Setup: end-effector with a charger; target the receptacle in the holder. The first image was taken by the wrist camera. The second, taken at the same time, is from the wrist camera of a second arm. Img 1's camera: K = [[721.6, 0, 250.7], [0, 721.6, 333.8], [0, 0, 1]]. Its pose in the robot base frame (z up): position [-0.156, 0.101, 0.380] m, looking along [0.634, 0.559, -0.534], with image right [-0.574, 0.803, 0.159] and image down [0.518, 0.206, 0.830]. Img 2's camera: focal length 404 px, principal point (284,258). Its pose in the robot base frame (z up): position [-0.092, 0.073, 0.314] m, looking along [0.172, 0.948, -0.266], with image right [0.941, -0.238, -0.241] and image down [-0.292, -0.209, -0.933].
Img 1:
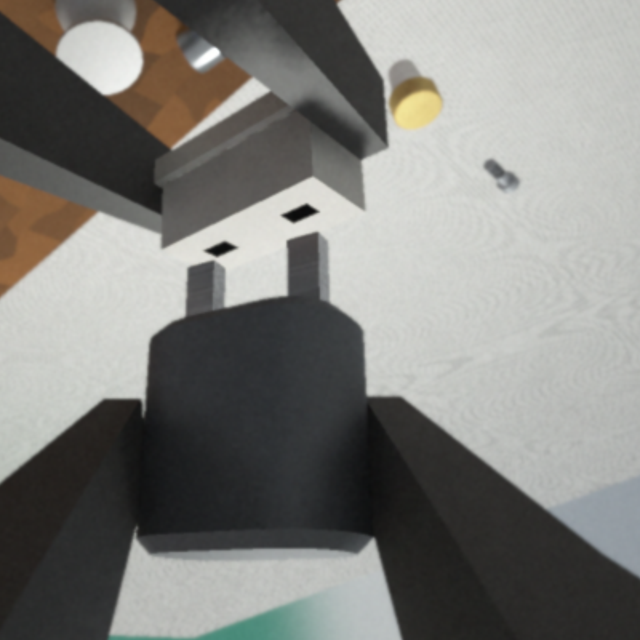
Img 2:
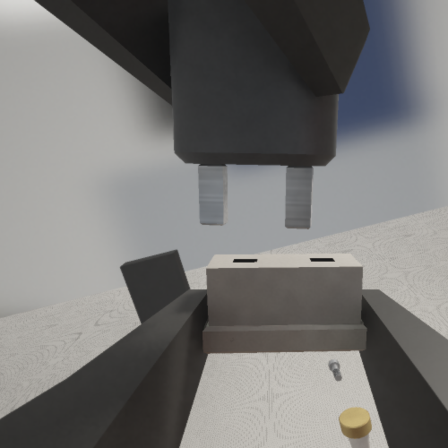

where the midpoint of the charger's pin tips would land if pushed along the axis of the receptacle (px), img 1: (254,200)

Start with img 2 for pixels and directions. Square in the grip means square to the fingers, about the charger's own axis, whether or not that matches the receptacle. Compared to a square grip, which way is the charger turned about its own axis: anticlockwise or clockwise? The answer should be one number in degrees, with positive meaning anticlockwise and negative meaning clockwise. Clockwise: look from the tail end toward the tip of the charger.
31
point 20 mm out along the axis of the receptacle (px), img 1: (260,320)
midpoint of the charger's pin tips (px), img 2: (255,226)
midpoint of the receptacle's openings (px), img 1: (258,232)
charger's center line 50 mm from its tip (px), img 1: (251,527)
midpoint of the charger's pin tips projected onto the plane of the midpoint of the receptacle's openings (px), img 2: (256,268)
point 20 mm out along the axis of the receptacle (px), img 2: (283,189)
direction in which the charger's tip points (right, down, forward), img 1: [0.01, -0.93, 0.36]
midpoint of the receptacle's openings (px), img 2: (283,260)

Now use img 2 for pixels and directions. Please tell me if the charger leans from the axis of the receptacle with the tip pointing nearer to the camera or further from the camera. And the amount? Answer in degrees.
further, 1 degree

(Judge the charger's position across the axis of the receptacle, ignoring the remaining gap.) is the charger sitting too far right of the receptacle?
no

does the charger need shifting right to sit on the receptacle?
yes

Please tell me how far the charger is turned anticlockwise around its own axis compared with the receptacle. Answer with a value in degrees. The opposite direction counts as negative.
-10

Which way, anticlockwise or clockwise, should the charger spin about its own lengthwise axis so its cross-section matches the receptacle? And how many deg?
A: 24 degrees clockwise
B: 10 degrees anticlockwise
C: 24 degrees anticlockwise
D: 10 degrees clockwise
B

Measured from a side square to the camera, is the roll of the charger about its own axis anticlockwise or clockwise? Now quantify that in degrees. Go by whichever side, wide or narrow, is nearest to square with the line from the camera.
clockwise, 12 degrees
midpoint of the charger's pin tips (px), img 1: (255,252)

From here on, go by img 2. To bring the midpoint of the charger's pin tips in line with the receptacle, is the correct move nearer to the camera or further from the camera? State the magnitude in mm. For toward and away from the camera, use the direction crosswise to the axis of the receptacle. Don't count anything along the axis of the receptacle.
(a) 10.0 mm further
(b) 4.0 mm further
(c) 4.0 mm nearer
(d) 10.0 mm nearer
a
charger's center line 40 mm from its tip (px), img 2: (256,55)
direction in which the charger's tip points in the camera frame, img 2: [-0.02, 0.97, 0.23]

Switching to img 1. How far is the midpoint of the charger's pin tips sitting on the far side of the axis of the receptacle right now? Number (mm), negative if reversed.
-12.5

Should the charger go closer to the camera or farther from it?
Farther
